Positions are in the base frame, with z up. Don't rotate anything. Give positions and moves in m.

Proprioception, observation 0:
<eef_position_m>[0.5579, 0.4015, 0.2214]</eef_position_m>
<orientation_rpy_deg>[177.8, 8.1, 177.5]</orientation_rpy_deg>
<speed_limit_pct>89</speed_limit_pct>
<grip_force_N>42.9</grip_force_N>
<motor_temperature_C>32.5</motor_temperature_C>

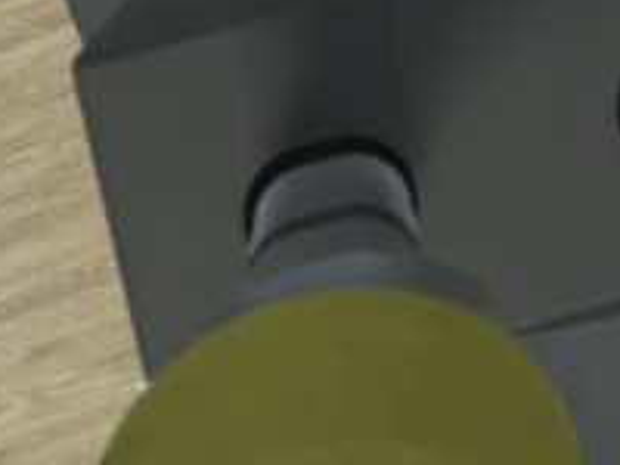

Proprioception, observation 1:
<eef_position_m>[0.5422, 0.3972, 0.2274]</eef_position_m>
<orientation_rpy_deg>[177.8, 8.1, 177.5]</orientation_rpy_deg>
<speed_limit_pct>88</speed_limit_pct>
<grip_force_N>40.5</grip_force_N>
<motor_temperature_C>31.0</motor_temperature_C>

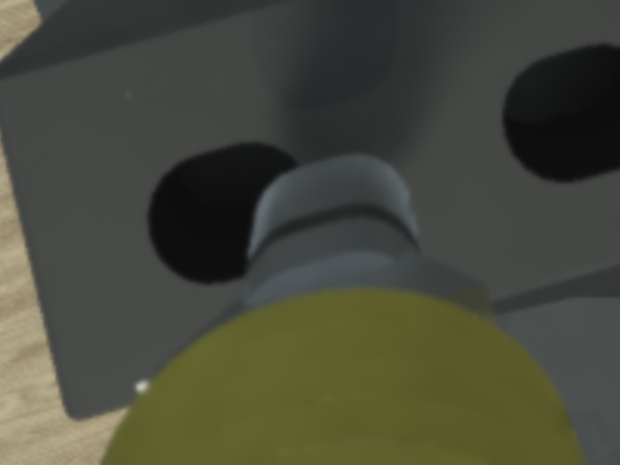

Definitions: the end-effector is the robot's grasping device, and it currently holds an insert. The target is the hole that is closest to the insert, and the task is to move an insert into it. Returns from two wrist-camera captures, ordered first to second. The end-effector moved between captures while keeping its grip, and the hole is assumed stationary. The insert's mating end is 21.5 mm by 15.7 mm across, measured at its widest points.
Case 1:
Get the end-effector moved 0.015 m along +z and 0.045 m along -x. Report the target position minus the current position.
[-0.0450, 0.0000, 0.0150]
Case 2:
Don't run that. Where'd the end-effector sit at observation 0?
[0.5579, 0.4015, 0.2214]
